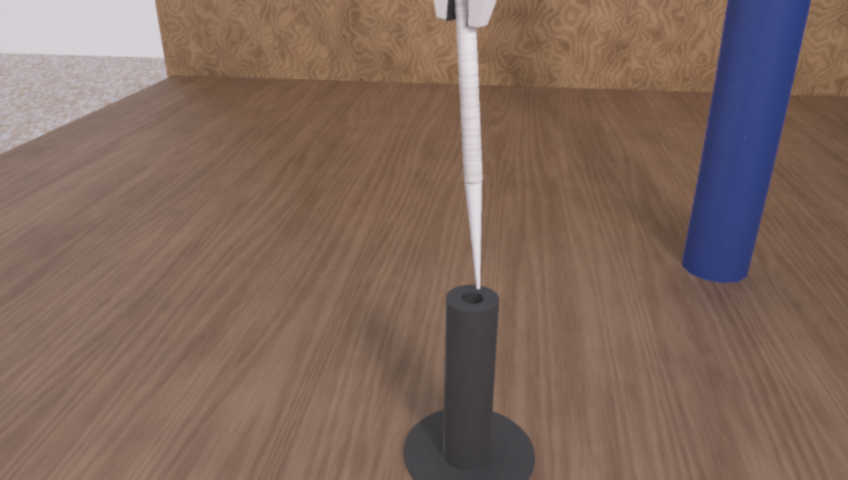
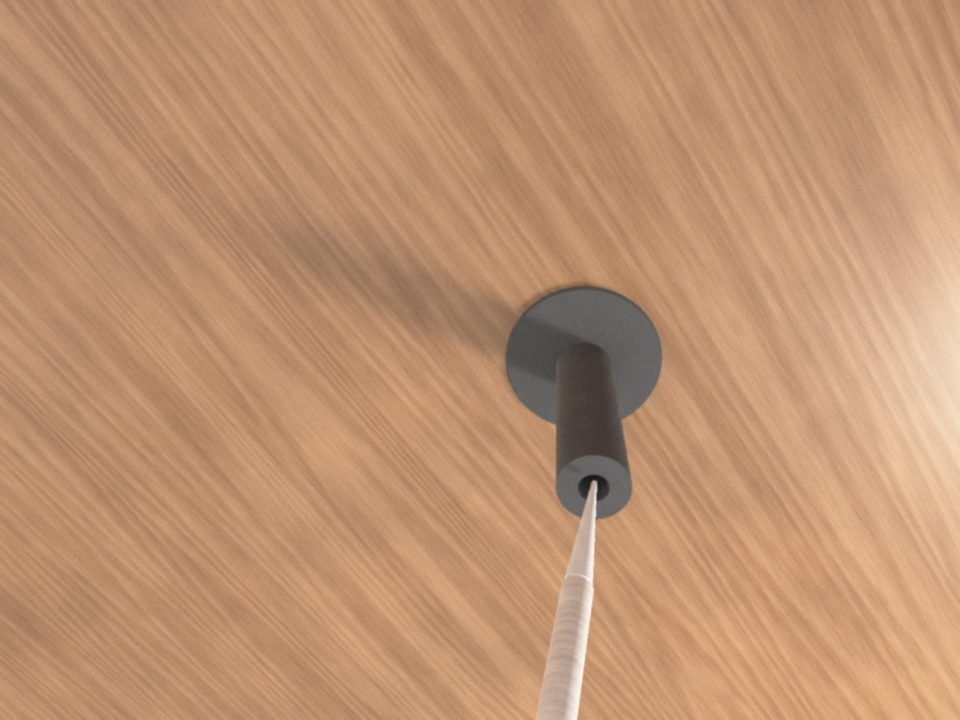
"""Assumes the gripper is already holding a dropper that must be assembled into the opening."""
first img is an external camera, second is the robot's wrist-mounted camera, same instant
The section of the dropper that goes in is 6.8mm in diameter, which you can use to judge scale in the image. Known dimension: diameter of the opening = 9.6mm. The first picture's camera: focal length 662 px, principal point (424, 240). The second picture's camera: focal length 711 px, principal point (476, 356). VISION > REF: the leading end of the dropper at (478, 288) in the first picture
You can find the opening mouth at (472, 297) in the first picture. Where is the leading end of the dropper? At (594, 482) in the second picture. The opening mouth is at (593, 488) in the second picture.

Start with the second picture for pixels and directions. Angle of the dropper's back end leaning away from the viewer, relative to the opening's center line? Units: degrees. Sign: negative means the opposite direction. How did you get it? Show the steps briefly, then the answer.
If it were straight, the dropper would be seen about 33° from end-on
It's seen about 31° from end-on
Its back end leans 33 - 31 = 2° toward the viewer, so its tip points away from the viewer
Answer: -2

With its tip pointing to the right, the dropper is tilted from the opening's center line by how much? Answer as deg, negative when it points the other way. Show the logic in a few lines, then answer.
Tip at (594, 482)
50 mm back along its center line: (576, 593)
If it were straight, that would be at (604, 602)
The difference has a component of 26.9 px to the left
At about 4.34 px/mm, that's 26.9 / 4.34 = 6.2 mm
Its back end leans asin(6.2 / 50) = 7° that way, so its tip points to the right
Answer: +7

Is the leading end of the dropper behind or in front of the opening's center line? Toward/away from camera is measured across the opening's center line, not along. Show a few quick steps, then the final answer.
The second picture: tip at (594, 482), opening at (593, 488)
The first picture: tip at (478, 288), opening at (472, 297)
Let g be the gap along the axis, d the offset away from the second picture's camera, and s the offset to the right in the second picture
s ≈ 0.3 mm
In the second picture it looks -1.6 mm out along the axis: 0.56 g + 0.83 d = -1.6
In the first picture it looks 4.3 mm out along the axis: 0.86 g - 0.44 d - 0.26 s = 4.3
Solving: g = 3.1 mm, d = -4.0 mm
Answer: in front
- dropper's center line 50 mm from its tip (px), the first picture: (473, 175)
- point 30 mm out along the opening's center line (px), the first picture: (475, 234)
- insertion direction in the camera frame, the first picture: [0.00, 0.90, 0.44]
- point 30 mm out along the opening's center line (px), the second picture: (598, 552)
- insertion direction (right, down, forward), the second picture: [0.11, -0.40, 0.91]
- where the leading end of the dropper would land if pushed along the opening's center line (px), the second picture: (593, 477)
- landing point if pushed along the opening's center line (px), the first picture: (477, 294)
